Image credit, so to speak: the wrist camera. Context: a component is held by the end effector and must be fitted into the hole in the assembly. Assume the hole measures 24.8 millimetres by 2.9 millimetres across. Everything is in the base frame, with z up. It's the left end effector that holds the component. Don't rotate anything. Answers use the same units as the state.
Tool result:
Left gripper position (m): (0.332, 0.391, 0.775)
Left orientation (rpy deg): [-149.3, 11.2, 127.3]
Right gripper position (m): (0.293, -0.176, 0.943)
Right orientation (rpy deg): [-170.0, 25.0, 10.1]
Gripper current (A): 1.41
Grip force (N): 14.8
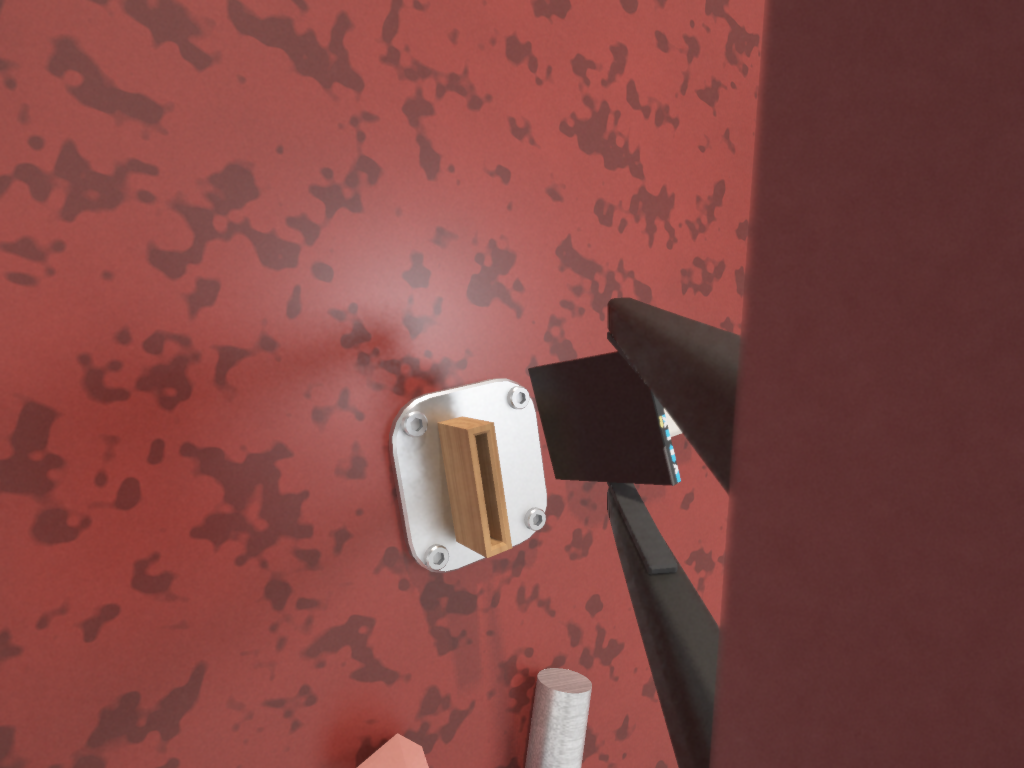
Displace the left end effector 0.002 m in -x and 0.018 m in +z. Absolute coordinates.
(0.330, 0.391, 0.793)
